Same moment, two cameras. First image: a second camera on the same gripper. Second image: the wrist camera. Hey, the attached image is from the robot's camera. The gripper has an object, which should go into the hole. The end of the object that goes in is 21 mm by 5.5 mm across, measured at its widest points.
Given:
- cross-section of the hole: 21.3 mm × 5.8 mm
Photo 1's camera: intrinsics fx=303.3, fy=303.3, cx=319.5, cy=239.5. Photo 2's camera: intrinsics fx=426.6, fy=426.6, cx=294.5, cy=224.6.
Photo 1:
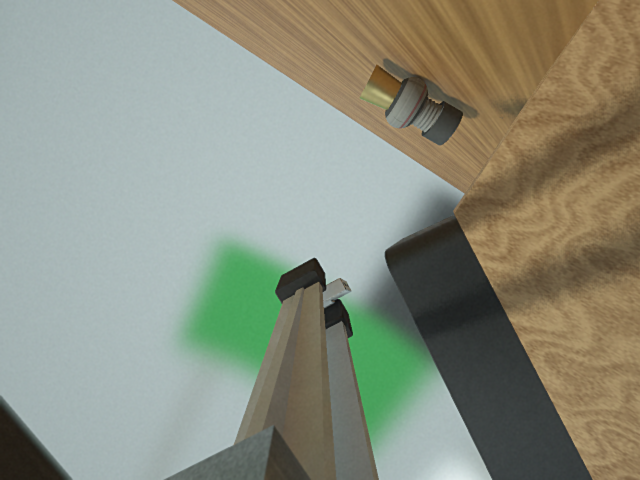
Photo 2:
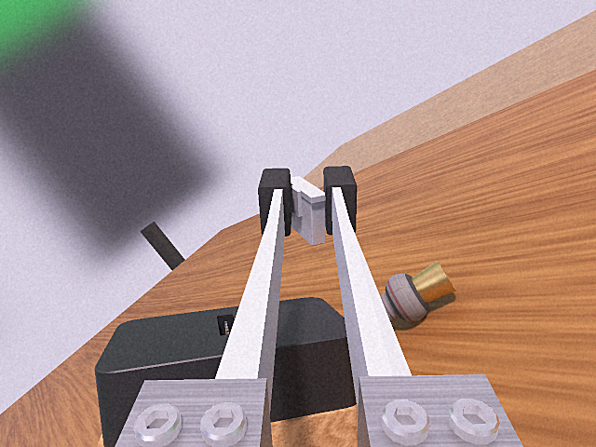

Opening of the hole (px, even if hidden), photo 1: (444, 340)
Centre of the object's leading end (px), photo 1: (346, 284)
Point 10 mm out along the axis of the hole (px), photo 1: (418, 348)
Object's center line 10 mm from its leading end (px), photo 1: (325, 295)
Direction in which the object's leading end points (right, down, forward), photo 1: [0.87, -0.48, -0.09]
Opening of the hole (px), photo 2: (226, 324)
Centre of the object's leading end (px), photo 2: (306, 233)
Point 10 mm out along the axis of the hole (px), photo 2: (224, 295)
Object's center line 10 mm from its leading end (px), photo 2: (305, 208)
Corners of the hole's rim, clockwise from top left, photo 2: (216, 316), (232, 313), (238, 333), (220, 335)
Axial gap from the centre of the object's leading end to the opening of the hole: 27.8 mm
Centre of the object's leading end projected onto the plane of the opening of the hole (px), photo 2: (310, 307)
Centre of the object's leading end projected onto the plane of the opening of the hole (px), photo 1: (407, 258)

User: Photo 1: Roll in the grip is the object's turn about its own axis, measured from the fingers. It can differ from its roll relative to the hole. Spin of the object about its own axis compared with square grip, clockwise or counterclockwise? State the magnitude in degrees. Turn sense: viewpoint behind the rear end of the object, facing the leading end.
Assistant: 25° counterclockwise

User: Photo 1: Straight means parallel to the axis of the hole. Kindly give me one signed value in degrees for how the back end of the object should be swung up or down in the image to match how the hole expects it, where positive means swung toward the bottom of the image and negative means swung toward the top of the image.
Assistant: -7°

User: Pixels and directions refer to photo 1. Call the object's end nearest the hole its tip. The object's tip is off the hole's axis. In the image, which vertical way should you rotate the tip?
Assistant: Down

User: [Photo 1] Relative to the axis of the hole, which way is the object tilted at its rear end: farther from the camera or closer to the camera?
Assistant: Closer

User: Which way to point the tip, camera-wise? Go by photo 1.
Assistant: Toward the camera.

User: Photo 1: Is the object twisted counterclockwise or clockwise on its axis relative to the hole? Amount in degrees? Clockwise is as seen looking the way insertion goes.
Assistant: 10° counterclockwise
